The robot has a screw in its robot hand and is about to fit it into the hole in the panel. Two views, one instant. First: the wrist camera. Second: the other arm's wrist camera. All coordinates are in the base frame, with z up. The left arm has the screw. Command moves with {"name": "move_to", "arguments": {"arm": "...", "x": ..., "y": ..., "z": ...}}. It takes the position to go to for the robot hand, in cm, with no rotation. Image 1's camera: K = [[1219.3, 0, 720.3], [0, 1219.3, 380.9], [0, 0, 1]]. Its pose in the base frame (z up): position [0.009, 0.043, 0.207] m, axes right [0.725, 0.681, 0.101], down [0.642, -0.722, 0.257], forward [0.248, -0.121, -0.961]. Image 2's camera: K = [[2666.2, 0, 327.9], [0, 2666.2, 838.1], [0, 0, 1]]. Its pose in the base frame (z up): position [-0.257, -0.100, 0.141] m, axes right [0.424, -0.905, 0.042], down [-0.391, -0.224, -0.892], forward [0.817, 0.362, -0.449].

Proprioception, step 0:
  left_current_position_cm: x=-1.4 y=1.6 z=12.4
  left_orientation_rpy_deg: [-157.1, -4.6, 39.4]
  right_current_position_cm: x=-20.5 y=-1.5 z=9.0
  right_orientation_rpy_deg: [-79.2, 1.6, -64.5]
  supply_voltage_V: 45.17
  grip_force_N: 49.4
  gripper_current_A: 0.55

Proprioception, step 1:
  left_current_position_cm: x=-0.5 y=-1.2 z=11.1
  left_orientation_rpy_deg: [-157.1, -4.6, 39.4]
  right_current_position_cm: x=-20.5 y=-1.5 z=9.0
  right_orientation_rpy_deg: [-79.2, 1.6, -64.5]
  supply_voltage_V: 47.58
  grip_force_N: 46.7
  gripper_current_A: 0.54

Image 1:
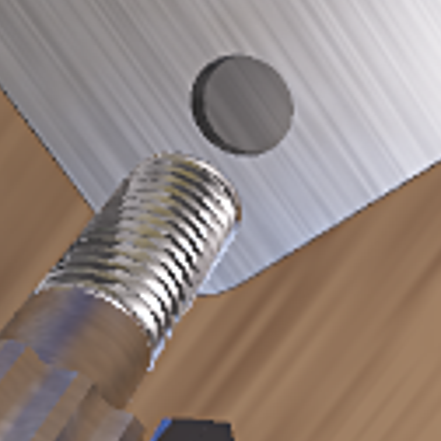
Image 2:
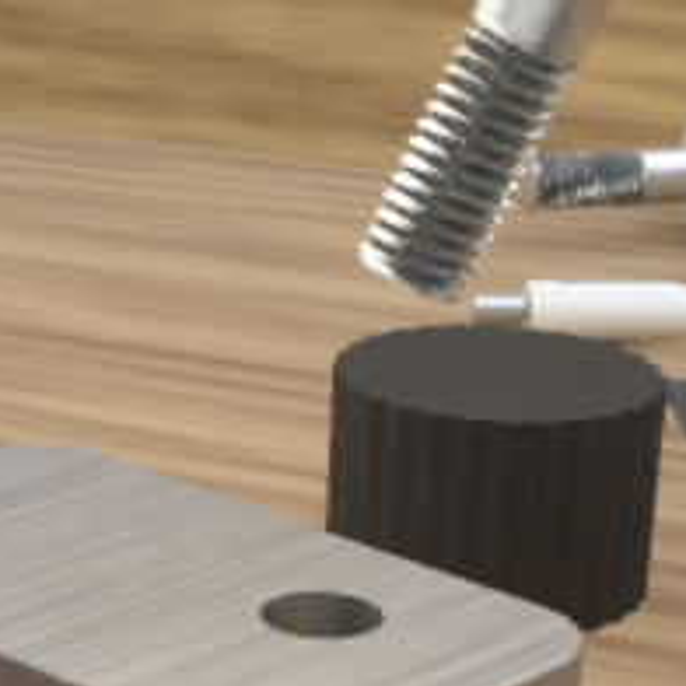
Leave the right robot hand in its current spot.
{"name": "move_to", "arguments": {"arm": "right", "x": -20.5, "y": -1.5, "z": 9.0}}
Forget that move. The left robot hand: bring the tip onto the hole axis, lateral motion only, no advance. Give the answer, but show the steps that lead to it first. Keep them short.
Now at x=-0.5 y=-1.2 z=11.1
Move by x=-0.8 y=0.4 z=0.0
x: -0.5 - 0.8 = -1.3
y: -1.2 + 0.4 = -0.8
z: 11.1 + 0.0 = 11.1
So: {"name": "move_to", "arguments": {"arm": "left", "x": -1.3, "y": -0.8, "z": 11.1}}
